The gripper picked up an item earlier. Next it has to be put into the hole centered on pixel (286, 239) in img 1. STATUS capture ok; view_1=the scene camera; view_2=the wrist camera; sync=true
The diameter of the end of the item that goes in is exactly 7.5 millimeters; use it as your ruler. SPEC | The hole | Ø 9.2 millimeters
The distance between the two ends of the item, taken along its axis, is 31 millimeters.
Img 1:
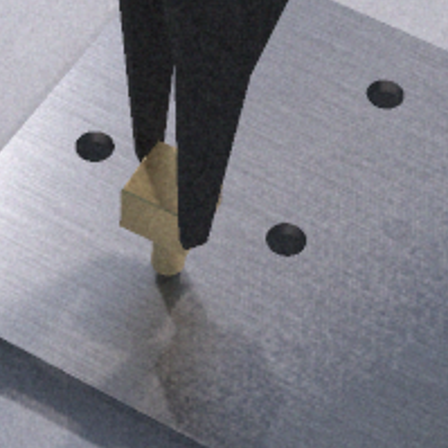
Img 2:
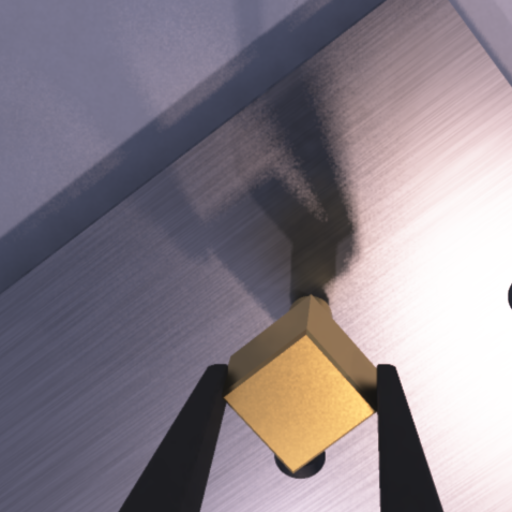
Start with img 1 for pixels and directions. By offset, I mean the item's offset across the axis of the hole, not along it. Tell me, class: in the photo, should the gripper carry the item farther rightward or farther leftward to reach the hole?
It should carry it farther rightward.

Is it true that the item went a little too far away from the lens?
No
